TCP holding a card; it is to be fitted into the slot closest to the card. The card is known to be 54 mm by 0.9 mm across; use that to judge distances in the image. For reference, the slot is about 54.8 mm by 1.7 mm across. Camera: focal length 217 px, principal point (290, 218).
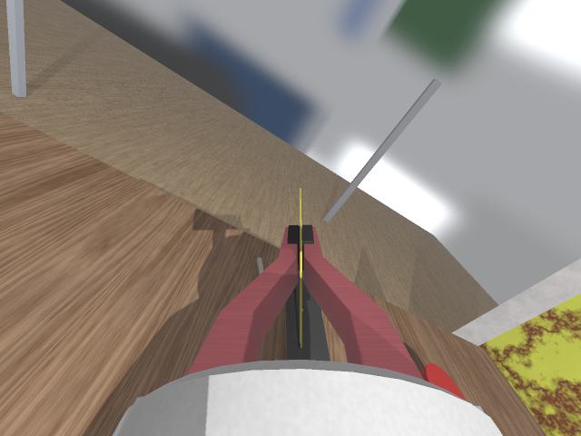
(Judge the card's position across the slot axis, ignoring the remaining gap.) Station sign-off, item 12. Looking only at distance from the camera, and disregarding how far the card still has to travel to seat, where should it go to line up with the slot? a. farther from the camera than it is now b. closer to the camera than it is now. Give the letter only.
a
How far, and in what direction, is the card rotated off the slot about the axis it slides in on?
4 degrees clockwise
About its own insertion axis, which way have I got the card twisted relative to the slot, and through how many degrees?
Clockwise, through 4 degrees.
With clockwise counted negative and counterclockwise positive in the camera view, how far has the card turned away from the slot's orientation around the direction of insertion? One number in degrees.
-4°
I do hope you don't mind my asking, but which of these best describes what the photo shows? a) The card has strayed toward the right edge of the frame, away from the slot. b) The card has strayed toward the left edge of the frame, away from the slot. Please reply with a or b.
a
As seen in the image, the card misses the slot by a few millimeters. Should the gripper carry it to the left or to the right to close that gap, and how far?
To the left, 3.0 mm
